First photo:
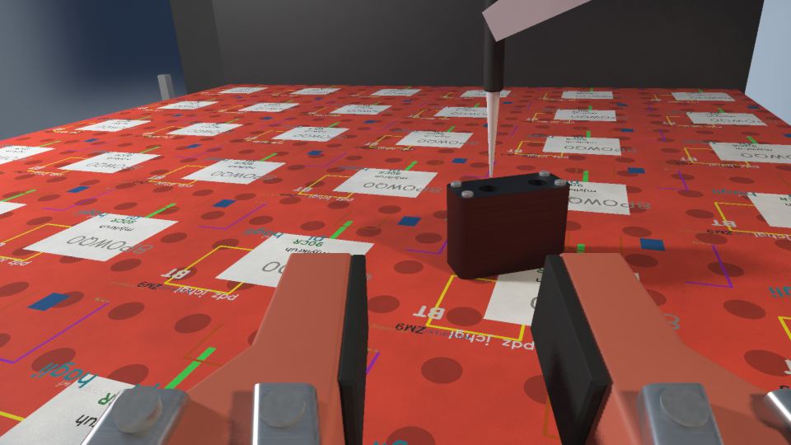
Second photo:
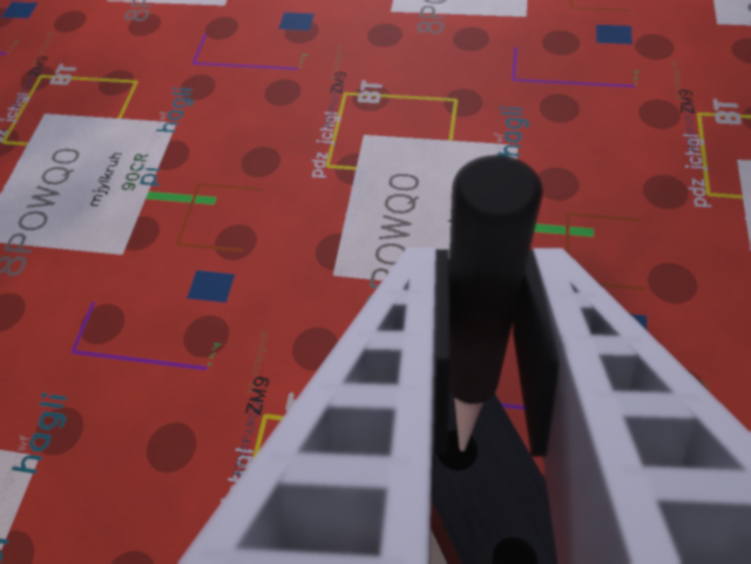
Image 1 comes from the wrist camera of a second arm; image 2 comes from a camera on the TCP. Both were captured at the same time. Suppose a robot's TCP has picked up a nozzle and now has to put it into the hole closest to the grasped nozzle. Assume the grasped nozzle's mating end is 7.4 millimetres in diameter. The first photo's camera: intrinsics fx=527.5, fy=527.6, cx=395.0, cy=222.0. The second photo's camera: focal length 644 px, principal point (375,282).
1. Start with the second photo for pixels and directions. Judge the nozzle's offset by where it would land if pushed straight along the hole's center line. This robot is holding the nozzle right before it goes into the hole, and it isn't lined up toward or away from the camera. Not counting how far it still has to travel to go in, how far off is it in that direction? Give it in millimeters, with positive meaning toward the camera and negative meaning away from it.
+1.1 mm

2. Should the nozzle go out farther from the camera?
Yes

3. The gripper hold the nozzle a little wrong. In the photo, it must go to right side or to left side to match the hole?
Left side

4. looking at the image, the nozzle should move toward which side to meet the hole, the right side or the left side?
the left side
